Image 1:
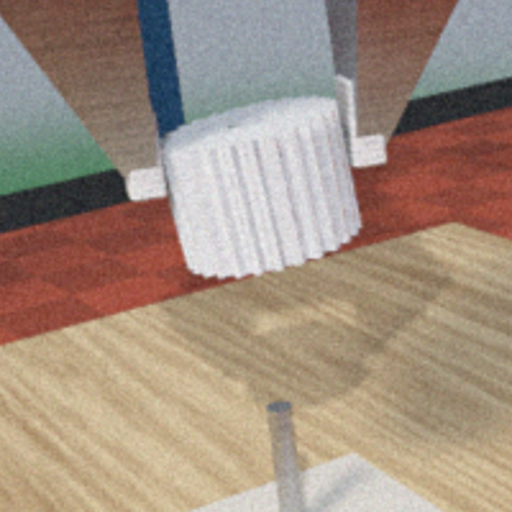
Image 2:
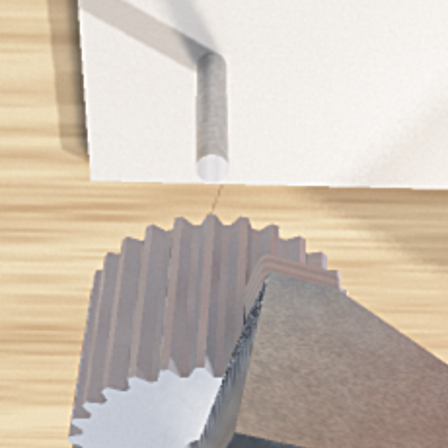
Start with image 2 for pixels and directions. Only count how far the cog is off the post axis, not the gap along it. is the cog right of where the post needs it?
yes
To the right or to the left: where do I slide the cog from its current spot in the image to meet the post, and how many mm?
To the left, 0.9 mm
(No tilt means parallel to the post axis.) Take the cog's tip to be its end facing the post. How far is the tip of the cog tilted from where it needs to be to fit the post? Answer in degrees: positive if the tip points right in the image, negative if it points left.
+3°
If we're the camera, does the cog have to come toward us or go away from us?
away from us
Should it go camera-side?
No.
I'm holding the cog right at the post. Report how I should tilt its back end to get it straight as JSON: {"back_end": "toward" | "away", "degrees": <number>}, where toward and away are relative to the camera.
{"back_end": "toward", "degrees": 6}
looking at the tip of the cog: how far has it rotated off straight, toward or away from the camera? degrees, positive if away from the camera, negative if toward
-6°
